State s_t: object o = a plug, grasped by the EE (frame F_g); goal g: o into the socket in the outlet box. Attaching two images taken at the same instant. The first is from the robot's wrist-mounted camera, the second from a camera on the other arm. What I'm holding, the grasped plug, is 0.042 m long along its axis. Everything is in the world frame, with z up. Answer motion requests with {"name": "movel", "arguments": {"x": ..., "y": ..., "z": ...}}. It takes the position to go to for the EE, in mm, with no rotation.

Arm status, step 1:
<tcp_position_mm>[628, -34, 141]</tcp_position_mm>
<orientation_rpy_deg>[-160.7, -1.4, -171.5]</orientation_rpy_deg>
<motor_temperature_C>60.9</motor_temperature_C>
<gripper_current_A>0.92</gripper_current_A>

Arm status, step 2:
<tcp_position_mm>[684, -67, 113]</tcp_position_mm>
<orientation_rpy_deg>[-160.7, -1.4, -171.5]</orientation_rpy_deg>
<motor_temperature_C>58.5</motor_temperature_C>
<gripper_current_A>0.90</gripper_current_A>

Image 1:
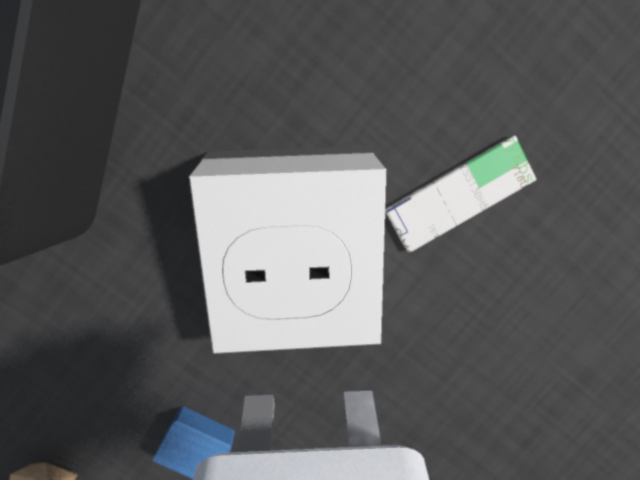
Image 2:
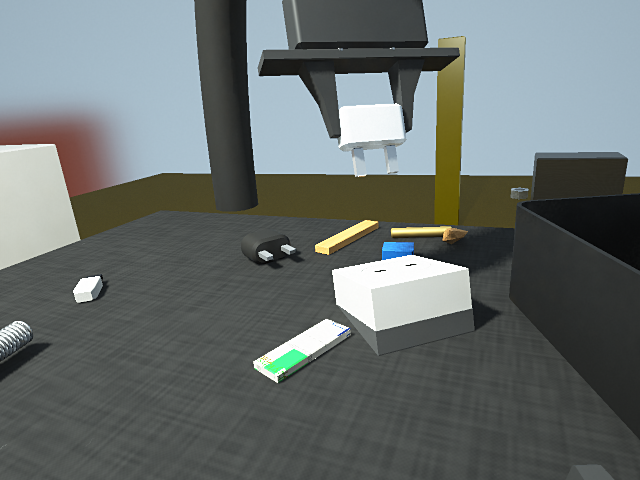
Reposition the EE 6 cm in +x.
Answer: {"name": "movel", "arguments": {"x": 744, "y": -67, "z": 113}}

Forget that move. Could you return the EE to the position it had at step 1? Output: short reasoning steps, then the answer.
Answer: Now at [684, -67, 113]
Move by [-56, 33, 28]
x: 684 - 56 = 628
y: -67 + 33 = -34
z: 113 + 28 = 141
Answer: {"name": "movel", "arguments": {"x": 628, "y": -34, "z": 141}}

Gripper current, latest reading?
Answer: 0.90 A
